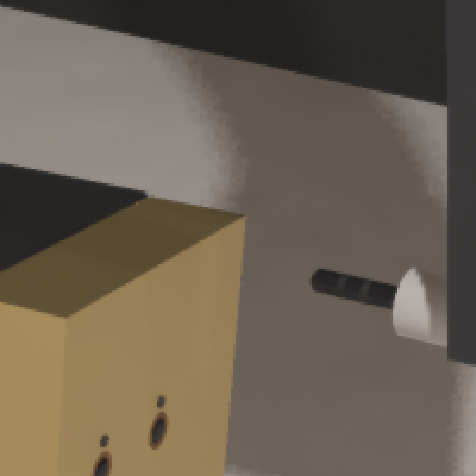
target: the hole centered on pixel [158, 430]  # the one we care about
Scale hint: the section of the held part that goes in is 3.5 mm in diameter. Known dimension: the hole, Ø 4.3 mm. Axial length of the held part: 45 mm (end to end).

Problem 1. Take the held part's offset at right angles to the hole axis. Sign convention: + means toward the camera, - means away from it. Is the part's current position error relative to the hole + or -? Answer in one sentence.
The error is +.
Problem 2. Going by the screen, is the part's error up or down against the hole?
The error is up on the screen.
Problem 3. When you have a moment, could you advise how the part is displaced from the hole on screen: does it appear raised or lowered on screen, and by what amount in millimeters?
Raised, 27.6 mm
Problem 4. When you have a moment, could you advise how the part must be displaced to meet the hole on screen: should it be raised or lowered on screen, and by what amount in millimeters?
Lowered, 27.6 mm
